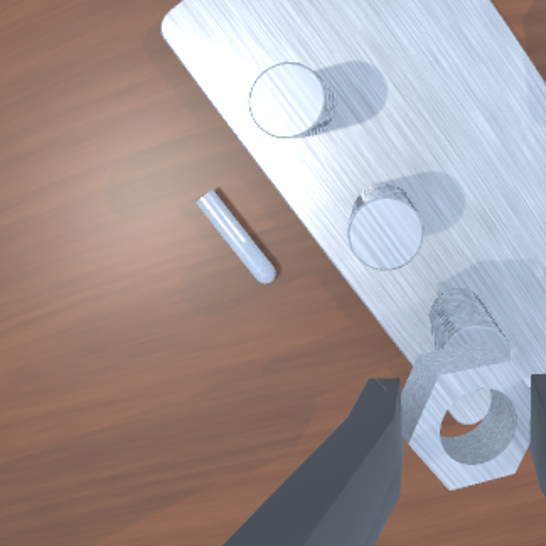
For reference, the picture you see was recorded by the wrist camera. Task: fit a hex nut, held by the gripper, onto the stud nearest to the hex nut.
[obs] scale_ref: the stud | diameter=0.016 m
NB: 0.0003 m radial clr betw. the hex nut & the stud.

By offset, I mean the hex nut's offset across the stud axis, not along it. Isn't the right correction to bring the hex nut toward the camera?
Yes
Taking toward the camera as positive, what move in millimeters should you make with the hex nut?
6 mm
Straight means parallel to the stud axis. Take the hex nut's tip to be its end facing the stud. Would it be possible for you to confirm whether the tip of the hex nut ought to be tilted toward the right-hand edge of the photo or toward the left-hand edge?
It ought to be tilted toward the right-hand edge.
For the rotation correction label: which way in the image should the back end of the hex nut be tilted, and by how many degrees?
Left, 13°
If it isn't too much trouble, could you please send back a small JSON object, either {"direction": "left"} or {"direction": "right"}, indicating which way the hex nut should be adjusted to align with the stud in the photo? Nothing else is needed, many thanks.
{"direction": "right"}
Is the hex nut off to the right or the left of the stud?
It's off to the left.
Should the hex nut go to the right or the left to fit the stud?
It should go to the right.
